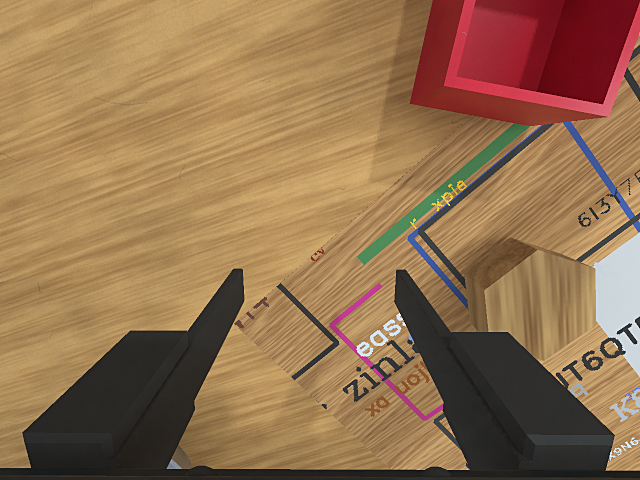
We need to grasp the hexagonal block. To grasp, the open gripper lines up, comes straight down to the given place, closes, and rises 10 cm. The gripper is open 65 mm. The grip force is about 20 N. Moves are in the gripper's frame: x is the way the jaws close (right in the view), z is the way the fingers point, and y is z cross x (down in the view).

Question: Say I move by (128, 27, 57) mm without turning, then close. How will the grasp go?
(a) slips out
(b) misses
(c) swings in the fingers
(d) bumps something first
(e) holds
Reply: d

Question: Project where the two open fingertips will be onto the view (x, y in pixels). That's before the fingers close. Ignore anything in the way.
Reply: (475, 291) and (581, 291)

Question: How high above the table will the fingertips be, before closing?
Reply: 2 mm

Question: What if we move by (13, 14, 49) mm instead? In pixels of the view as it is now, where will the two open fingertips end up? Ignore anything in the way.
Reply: (285, 275) and (397, 275)

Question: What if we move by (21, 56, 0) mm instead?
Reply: (294, 396) and (432, 396)

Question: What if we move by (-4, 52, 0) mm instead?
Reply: (241, 389) and (379, 389)
